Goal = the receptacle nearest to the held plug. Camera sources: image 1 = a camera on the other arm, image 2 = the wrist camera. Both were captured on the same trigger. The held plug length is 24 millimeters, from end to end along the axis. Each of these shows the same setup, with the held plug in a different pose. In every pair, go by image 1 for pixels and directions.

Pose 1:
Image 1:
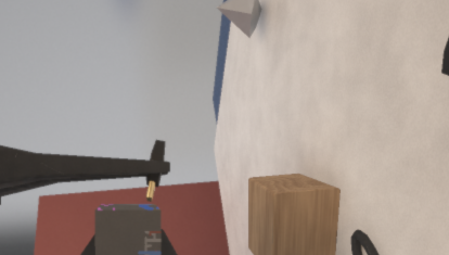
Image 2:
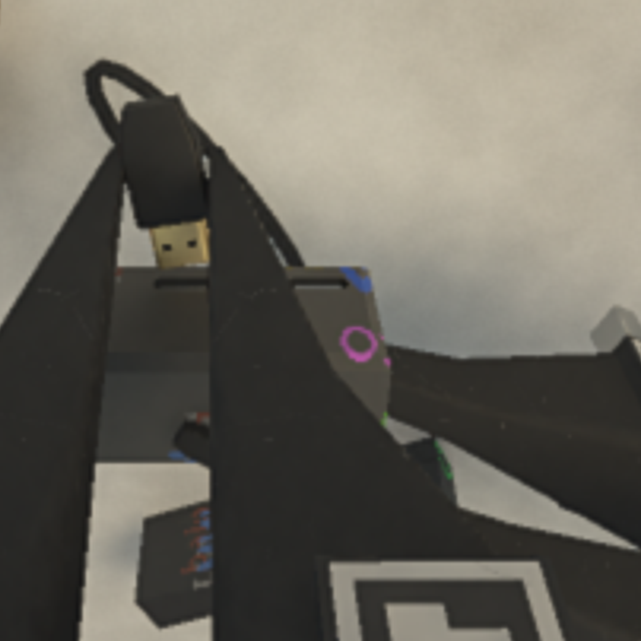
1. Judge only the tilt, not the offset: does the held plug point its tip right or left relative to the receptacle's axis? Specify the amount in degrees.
left, 11°
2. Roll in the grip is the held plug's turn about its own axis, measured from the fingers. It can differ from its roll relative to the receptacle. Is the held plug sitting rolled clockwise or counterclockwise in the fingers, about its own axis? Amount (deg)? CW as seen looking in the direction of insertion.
clockwise, 4°
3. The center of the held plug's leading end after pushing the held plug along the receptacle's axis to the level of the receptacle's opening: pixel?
(149, 204)
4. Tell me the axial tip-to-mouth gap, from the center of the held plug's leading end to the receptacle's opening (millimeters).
2.0 mm

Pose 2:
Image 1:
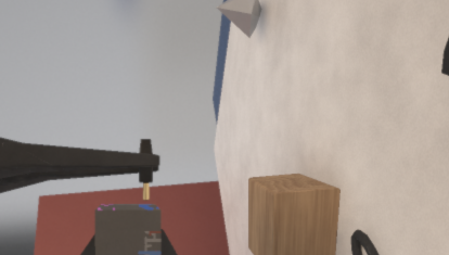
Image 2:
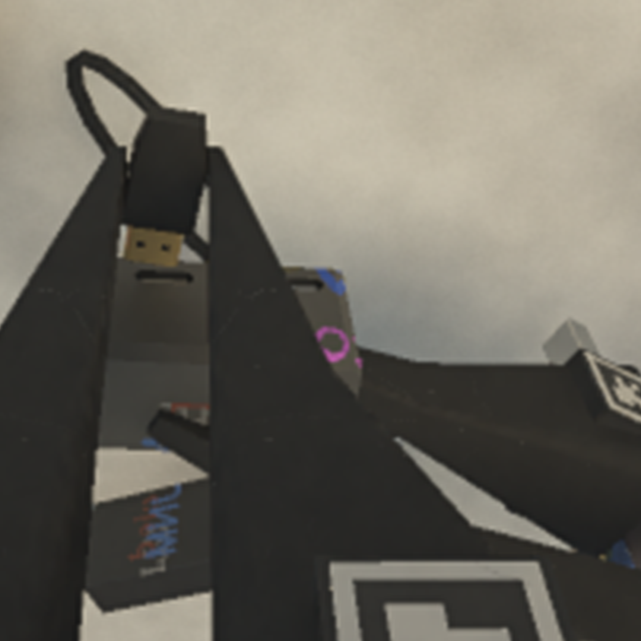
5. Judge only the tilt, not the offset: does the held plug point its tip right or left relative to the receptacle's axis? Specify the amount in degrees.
0°
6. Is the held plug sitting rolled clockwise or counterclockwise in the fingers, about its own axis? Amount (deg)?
0°
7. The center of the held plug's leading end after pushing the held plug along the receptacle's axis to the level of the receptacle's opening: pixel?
(145, 204)
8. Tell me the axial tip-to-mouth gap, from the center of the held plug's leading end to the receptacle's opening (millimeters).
2.2 mm

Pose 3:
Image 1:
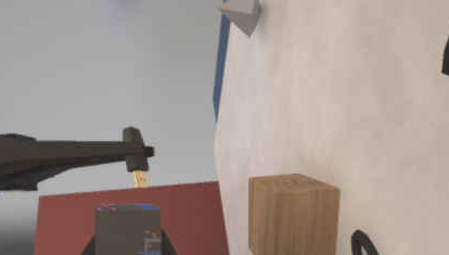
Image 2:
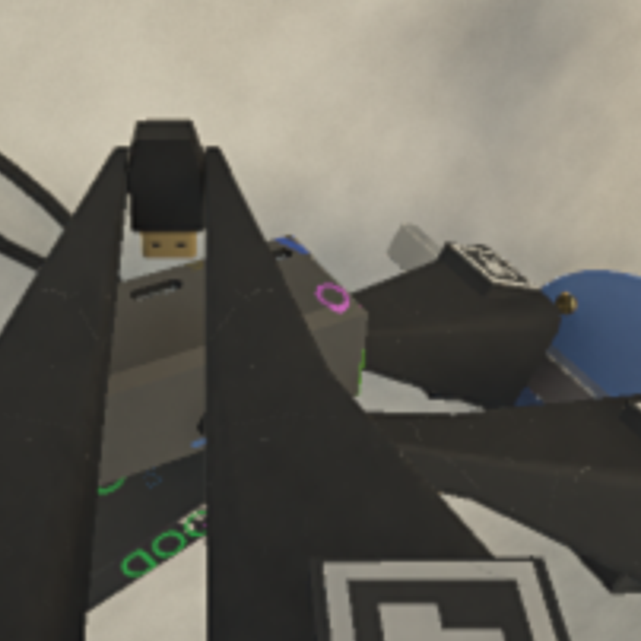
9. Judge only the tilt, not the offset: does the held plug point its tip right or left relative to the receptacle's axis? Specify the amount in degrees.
right, 10°
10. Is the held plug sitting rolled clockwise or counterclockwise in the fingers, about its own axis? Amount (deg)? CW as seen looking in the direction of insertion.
0°
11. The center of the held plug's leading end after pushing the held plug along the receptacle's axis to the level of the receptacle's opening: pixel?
(141, 204)
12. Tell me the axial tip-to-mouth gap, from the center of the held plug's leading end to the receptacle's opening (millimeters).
6.6 mm
